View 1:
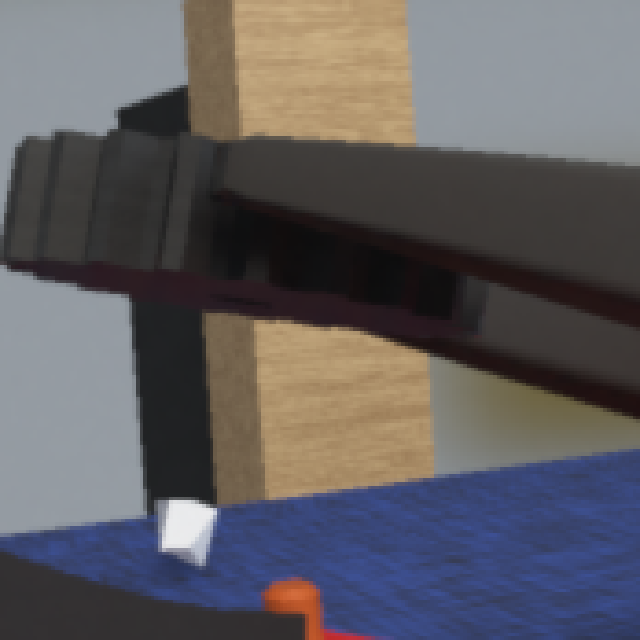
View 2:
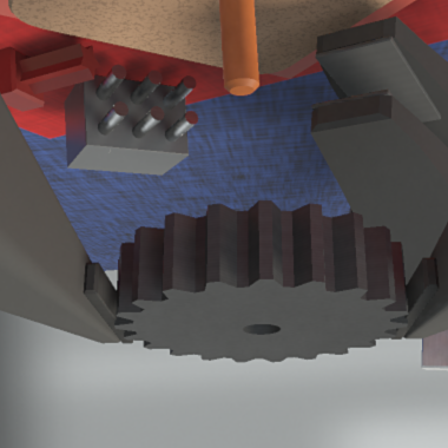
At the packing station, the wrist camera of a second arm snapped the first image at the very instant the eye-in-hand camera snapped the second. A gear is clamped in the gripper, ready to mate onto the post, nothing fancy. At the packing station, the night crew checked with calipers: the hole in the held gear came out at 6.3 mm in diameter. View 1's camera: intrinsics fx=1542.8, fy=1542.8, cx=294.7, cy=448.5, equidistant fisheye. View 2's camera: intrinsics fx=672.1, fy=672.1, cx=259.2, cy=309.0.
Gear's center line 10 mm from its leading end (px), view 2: [261, 322]
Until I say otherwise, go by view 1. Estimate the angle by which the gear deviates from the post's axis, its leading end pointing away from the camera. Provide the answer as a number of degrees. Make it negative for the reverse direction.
-7
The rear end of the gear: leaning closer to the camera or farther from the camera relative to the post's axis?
Farther
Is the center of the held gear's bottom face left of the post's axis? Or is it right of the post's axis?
Left
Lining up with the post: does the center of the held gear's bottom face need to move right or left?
Right
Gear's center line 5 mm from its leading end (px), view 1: [247, 249]
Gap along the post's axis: 0.0285 m
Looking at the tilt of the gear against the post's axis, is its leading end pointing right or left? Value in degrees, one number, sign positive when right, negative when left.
-12
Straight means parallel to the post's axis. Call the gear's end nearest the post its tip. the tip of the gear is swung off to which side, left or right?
left
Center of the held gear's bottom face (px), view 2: [260, 264]
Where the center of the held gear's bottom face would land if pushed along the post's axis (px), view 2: [250, 98]
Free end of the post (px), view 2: [242, 90]
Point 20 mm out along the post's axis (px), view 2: [249, 210]
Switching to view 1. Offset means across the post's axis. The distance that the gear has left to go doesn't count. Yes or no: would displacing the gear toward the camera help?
No
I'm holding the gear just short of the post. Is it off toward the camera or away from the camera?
It's off toward the camera.
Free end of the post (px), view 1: [290, 584]
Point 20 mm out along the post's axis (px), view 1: [276, 384]
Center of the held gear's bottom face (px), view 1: [240, 300]
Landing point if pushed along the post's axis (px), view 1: [260, 592]
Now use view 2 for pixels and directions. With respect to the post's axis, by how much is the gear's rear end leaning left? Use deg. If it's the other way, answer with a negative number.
3
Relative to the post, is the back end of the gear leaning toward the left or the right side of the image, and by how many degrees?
Toward the left side, 3 degrees
